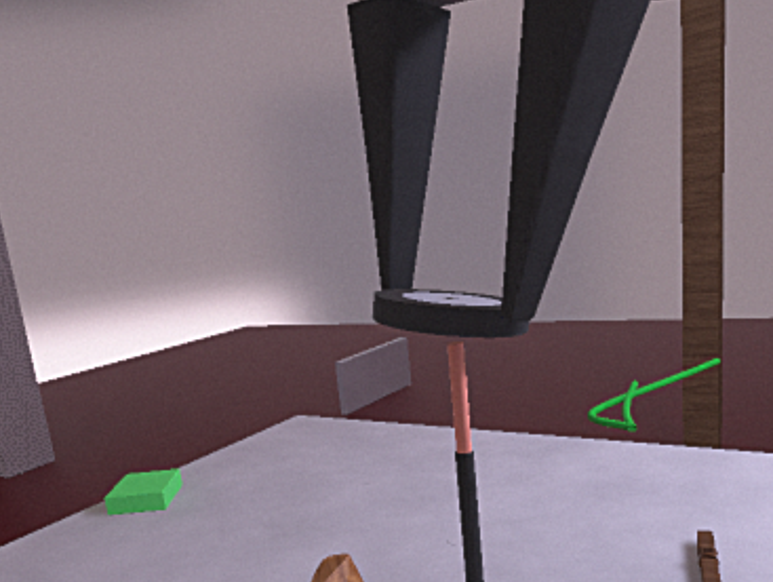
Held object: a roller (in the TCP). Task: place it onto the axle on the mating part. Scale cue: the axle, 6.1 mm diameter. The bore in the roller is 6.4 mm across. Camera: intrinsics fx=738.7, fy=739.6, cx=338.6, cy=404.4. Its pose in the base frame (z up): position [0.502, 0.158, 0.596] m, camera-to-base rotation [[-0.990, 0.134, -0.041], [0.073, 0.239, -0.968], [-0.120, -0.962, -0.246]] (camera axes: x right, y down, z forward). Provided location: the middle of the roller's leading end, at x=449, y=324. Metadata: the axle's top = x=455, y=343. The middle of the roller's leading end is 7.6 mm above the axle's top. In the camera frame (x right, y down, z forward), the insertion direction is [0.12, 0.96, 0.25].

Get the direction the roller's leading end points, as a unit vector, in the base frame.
[0.18, -0.02, -0.98]
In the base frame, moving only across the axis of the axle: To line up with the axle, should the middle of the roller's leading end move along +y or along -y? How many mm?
Unclear from this view: probably between 4 mm -y and 9 mm +y. A closer look or another angle would help.
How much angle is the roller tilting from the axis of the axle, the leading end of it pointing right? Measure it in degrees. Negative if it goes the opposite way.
-10
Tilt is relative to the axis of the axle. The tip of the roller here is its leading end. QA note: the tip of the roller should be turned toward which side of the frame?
Right
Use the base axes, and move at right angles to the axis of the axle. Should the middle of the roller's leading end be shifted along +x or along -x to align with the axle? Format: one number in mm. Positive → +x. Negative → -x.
-2
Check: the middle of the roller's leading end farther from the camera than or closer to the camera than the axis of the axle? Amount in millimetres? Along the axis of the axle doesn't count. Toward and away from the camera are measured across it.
Unclear from this view: somewhere between 8 mm closer and 10 mm farther. I'd look again from closer, or from another side.
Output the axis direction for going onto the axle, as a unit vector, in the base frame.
[0.00, 0.00, -1.00]
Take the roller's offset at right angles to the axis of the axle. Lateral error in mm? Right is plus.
-2 mm
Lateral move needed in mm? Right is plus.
2 mm
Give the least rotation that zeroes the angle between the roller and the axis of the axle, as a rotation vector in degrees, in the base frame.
[1, 10, 0]
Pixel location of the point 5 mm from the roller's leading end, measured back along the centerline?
x=450, y=311
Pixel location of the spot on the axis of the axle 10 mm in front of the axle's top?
x=453, y=317
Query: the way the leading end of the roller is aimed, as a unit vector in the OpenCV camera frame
[-0.06, 0.97, 0.25]
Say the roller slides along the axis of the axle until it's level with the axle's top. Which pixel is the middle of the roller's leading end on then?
x=450, y=344
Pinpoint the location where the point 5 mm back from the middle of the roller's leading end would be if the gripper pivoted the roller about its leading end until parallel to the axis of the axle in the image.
x=447, y=311
